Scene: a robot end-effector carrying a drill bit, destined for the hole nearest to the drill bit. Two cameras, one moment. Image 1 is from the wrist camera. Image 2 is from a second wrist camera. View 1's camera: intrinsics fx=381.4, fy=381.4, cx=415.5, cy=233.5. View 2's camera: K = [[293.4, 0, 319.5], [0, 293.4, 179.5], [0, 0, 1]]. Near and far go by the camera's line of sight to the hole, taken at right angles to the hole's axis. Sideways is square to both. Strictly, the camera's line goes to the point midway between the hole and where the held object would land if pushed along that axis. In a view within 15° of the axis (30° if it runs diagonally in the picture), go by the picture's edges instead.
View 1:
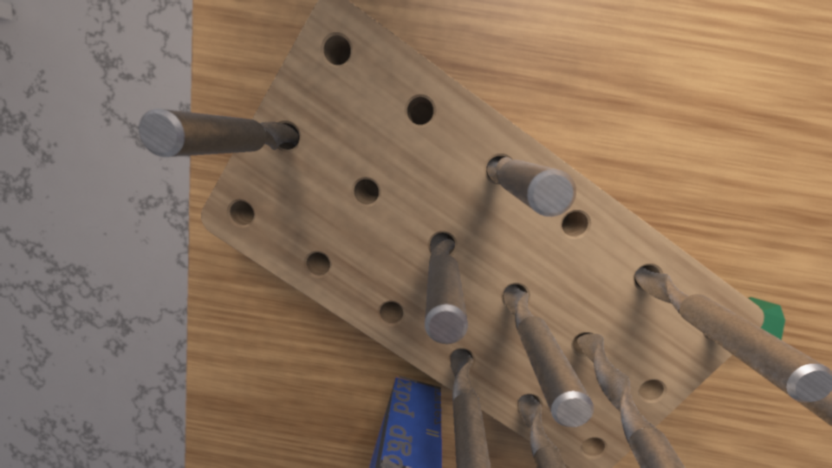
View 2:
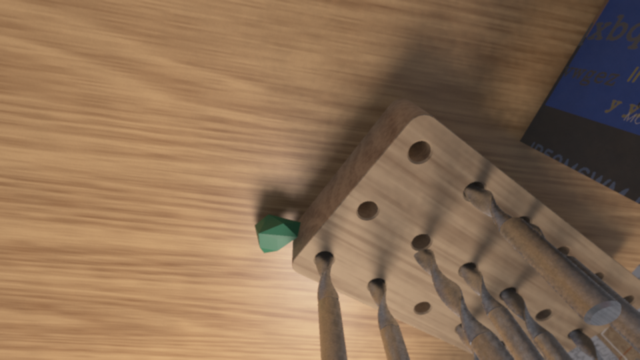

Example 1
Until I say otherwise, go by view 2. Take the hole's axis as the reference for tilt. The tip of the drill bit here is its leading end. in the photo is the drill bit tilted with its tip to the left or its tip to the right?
left
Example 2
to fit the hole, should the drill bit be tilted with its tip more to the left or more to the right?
right
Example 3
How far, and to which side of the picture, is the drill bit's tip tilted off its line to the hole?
5° to the left
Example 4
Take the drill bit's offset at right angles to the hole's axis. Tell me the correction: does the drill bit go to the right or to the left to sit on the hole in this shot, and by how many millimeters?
To the right, 2.1 millimeters
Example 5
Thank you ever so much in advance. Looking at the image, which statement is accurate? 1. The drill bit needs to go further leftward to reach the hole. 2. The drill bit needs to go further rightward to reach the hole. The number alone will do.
2
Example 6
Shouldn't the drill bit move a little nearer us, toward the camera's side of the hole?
Yes
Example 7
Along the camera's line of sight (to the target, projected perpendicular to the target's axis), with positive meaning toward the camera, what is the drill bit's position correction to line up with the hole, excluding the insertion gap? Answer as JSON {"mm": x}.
{"mm": 3.6}
